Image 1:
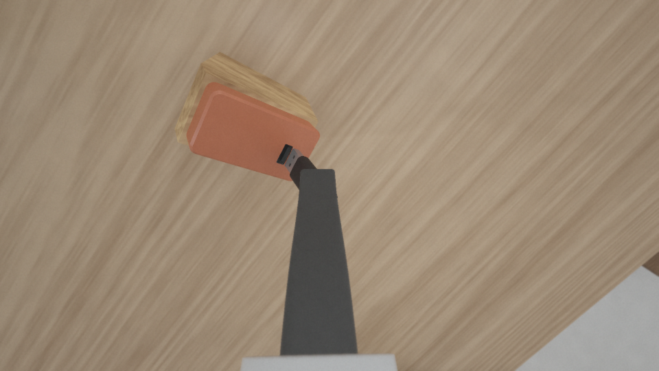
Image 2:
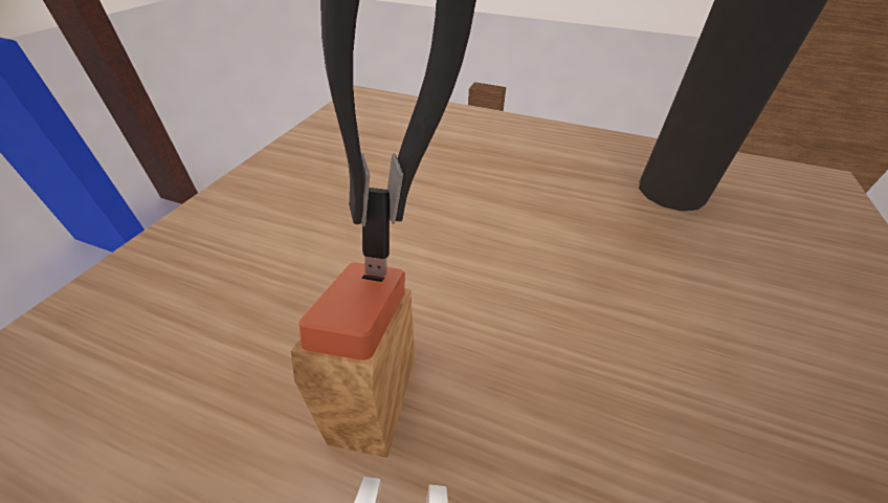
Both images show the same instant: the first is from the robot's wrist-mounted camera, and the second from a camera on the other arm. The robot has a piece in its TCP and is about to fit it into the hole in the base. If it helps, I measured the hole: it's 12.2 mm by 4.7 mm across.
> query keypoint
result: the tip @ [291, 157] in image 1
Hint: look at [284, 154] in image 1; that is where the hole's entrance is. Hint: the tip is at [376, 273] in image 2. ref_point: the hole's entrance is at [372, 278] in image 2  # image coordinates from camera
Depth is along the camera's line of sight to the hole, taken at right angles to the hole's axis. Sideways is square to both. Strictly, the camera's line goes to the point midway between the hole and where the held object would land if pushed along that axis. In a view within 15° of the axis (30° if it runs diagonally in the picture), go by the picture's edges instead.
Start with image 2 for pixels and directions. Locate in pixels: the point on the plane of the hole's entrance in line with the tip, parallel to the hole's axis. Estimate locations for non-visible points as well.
[376, 274]
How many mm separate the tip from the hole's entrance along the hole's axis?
1 mm
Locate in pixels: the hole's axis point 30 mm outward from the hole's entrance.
[372, 230]
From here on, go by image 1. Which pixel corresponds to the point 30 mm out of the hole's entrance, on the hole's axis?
[303, 180]
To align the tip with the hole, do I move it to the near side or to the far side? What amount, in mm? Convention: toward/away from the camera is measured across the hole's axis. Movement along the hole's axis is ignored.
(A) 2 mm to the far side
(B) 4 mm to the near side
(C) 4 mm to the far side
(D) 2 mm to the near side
B
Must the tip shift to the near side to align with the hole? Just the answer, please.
Yes
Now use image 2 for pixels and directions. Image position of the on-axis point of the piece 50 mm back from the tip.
[375, 191]
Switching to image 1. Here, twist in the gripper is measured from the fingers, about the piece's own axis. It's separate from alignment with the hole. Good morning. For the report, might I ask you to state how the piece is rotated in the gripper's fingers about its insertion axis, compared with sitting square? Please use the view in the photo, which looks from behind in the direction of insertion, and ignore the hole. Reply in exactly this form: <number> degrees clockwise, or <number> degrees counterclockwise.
30.3 degrees clockwise
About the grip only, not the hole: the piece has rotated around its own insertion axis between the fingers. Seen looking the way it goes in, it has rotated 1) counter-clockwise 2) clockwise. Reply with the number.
2
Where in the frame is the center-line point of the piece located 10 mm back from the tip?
[297, 165]
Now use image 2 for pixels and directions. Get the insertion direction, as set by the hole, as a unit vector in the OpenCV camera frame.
[-0.08, 0.90, 0.44]
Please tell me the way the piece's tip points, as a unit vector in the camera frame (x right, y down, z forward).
[-0.08, 0.90, 0.44]
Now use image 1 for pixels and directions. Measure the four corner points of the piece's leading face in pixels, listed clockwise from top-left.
[293, 147], [299, 150], [290, 167], [284, 165]
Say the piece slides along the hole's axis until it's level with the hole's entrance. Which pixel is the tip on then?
[291, 157]
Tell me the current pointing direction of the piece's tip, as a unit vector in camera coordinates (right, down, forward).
[-0.42, -0.52, 0.75]
